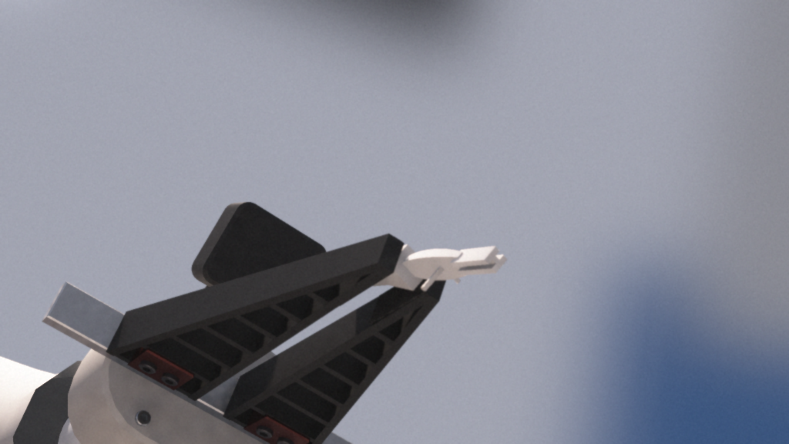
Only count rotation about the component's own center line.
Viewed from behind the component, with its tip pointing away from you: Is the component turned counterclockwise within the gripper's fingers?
Yes

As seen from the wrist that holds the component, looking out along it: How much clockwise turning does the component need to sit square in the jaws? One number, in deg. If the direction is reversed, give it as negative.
14

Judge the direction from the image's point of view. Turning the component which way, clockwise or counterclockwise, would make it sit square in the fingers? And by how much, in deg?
Counterclockwise, 14°
